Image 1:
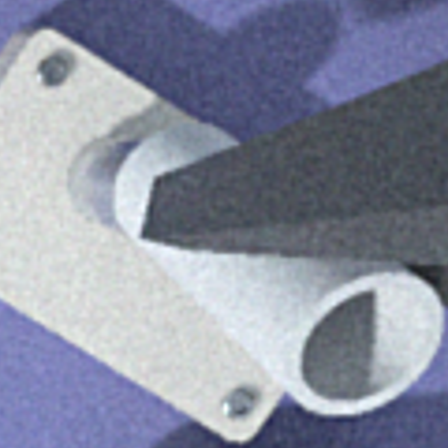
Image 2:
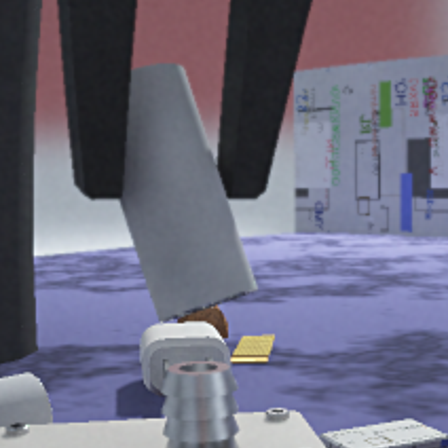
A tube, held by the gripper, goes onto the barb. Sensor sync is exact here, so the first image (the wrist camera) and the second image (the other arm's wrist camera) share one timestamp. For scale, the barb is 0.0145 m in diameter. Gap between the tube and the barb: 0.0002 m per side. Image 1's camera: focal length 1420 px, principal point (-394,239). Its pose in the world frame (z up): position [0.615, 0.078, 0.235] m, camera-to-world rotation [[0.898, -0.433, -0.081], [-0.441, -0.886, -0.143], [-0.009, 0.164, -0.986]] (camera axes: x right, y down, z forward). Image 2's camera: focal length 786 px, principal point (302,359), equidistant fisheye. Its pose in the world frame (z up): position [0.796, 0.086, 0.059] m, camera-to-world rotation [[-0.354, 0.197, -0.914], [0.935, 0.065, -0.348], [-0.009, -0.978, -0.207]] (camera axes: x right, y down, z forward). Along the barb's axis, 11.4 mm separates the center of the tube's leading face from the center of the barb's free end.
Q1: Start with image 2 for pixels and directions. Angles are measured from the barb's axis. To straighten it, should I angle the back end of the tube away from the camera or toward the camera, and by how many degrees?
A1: Toward the camera, 9.9 degrees
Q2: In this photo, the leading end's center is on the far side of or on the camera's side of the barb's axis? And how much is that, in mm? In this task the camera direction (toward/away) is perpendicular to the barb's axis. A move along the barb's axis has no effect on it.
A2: 2 mm to the camera's side
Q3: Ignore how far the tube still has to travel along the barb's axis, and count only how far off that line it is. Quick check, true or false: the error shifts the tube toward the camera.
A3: True
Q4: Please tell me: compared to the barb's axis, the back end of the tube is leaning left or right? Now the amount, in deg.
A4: 17.0° left
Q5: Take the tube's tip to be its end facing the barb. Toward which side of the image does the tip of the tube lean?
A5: Right
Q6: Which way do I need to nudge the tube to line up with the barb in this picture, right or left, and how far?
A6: Left, 2 mm
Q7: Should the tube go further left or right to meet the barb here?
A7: left
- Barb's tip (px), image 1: (149,193)
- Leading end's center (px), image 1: (176,184)
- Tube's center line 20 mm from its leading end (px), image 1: (253,250)
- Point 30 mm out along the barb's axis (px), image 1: (237,225)
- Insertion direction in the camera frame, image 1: [0.01, -0.16, 0.99]
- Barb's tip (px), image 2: (198,367)
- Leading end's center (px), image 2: (208,306)
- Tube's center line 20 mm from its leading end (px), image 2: (173,201)
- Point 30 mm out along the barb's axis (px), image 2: (193,202)
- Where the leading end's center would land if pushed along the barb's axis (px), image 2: (210,369)
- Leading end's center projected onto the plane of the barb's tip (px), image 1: (146,174)
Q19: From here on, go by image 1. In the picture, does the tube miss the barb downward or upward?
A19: It misses upward in the picture.
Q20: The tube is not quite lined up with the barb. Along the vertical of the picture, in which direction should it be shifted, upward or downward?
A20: Downward
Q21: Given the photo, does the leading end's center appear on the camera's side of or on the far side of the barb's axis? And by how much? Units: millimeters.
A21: 2 mm to the camera's side
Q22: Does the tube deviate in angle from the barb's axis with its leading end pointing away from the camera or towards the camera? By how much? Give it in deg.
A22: 13.7° towards
